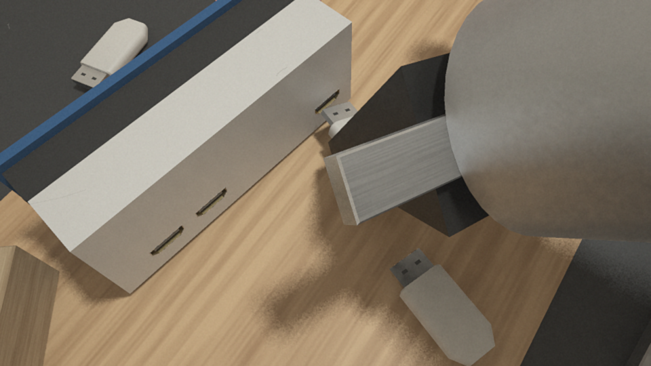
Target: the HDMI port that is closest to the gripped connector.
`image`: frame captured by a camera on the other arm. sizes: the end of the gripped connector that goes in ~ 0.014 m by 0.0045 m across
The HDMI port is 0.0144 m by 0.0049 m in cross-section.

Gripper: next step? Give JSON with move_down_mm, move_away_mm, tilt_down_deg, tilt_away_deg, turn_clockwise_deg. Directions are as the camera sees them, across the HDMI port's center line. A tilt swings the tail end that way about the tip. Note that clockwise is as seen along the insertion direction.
{"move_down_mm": -0.3, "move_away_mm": -1.1, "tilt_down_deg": -11, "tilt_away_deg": 7, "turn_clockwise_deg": -19}
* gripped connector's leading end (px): [334, 108]
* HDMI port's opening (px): [327, 102]
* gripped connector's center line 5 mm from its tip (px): [341, 116]
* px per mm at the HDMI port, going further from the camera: 1.0
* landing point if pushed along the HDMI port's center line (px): [327, 103]
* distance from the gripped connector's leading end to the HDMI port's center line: 1.2 mm
